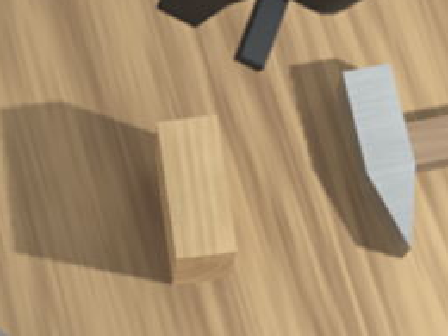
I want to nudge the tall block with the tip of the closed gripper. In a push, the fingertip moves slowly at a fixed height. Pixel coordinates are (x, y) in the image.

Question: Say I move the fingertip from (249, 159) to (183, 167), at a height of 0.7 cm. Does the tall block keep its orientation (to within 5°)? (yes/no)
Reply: no
